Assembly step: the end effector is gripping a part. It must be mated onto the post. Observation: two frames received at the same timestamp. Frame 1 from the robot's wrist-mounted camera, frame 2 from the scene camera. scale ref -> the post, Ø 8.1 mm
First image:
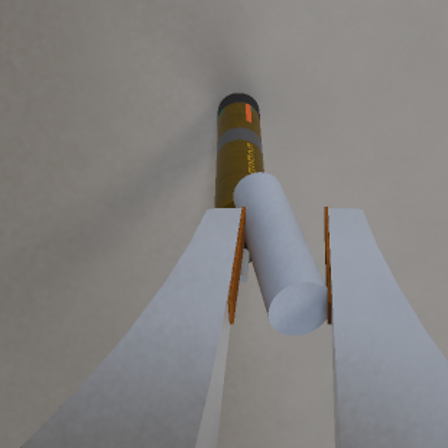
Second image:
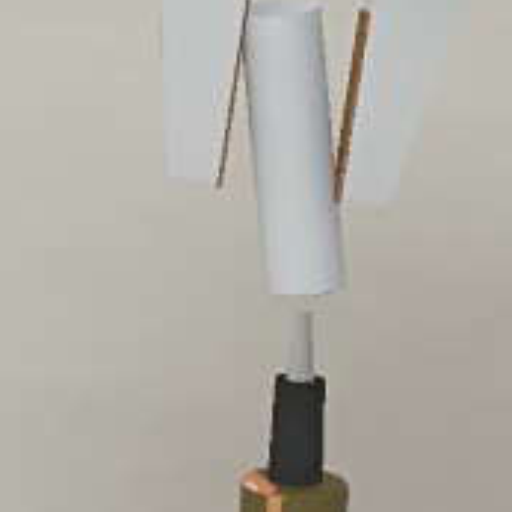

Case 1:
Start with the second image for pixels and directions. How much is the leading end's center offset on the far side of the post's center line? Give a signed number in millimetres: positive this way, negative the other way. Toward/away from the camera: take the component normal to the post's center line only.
-32.8
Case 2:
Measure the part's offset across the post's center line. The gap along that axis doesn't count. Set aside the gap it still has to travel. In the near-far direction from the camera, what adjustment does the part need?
Move it farther from the camera.
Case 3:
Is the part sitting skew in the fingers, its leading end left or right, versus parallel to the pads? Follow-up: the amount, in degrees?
Right, 14.5°
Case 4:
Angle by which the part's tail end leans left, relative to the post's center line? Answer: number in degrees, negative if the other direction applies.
7.9
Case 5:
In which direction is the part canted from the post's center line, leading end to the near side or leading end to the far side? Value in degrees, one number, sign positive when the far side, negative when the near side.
4.1
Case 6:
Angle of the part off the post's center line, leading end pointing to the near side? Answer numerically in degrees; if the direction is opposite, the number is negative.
-4.1
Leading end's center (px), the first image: (257, 193)
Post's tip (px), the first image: (242, 278)
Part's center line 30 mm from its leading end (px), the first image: (288, 275)
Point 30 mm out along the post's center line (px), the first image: (244, 371)
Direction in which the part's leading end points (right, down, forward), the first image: [-0.25, -0.40, 0.88]
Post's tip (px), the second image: (303, 310)
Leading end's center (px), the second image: (305, 286)
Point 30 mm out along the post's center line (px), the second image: (314, 107)
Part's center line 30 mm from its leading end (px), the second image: (285, 74)
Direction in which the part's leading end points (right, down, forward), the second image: [0.11, 0.97, 0.22]
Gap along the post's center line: 10.6 mm
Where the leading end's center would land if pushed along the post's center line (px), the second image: (301, 362)
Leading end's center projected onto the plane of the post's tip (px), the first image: (256, 169)
